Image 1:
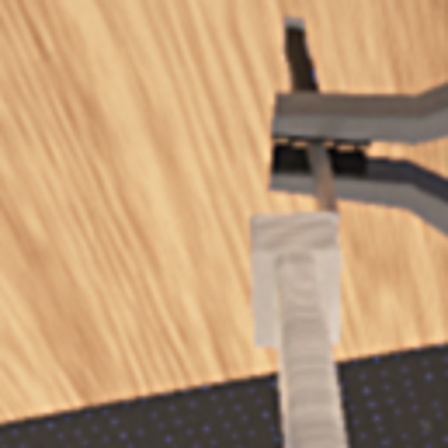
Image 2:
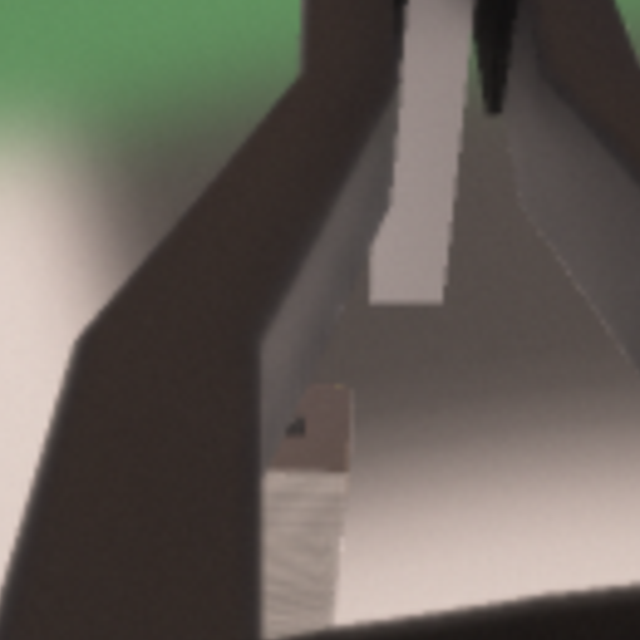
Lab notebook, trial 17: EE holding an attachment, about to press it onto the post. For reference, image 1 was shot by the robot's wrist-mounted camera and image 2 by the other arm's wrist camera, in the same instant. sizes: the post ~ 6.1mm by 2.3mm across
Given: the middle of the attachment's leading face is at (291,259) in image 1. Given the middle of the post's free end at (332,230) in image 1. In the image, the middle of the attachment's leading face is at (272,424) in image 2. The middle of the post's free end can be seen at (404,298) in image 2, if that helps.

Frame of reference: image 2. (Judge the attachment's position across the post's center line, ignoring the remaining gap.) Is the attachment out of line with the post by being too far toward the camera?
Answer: No
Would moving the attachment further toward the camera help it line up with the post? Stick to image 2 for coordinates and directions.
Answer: Yes
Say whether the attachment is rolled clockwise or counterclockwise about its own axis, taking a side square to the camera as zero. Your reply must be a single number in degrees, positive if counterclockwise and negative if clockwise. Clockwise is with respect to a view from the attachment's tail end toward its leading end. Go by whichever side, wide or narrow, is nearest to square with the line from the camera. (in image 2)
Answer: 2
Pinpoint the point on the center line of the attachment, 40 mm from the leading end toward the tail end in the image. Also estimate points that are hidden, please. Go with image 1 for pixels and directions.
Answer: (312,435)
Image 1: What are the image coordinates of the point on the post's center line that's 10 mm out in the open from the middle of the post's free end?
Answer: (337,259)
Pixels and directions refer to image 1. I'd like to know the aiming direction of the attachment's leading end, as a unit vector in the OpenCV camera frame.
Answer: [-0.01, -0.66, 0.75]
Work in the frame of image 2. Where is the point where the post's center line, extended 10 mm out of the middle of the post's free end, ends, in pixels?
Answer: (397,374)
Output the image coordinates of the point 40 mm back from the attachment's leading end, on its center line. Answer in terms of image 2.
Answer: (268,628)
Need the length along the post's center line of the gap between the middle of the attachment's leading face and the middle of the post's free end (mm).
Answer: 28 mm
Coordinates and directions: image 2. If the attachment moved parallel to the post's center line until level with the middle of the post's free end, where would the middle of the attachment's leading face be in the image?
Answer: (275,224)
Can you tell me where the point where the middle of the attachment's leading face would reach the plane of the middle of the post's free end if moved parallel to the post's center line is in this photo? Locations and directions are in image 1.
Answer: (281,173)
